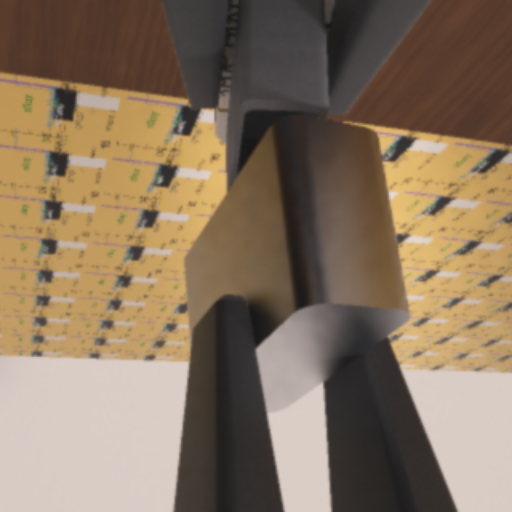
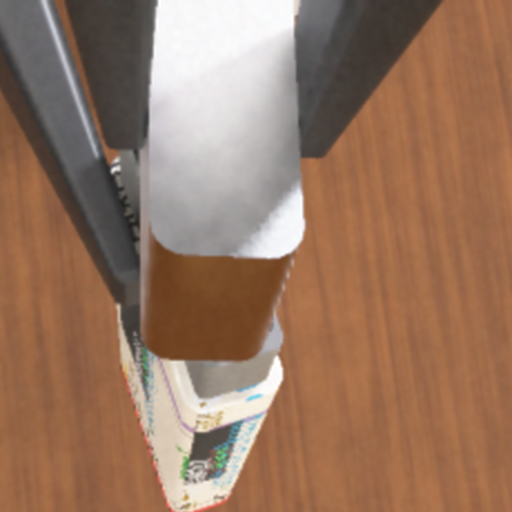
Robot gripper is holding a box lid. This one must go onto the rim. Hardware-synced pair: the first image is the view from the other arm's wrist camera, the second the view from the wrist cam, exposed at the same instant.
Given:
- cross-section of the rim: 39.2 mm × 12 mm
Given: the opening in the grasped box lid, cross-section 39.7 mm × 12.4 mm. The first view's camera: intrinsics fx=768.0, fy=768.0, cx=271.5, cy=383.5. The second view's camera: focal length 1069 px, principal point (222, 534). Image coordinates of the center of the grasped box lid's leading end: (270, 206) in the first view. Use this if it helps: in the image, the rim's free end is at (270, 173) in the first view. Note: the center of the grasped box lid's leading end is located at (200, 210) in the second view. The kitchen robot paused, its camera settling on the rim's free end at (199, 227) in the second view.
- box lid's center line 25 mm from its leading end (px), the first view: (288, 357)
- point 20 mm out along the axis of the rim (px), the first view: (272, 294)
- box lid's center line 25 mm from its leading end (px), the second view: (221, 86)
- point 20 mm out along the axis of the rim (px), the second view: (207, 157)
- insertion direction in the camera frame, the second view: [-0.07, 0.13, 0.99]
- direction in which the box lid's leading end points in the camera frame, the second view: [-0.11, 0.25, 0.96]
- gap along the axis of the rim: 6 mm
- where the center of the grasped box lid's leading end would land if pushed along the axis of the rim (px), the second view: (198, 227)
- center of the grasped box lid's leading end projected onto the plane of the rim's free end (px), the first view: (269, 173)

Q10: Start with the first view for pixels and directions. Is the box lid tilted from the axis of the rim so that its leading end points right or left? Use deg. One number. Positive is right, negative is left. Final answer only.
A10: -5

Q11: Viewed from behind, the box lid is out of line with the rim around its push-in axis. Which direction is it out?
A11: Clockwise

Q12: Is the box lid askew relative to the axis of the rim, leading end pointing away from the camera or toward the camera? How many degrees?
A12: away, 5 degrees

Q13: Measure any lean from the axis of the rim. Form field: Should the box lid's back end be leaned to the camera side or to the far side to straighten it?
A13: The back end should be leaned 5° to the far side.

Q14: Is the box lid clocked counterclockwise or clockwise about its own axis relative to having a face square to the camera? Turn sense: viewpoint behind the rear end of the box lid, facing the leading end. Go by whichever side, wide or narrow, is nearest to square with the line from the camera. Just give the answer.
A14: clockwise

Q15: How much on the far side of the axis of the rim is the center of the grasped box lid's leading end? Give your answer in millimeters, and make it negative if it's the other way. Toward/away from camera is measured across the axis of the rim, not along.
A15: 0
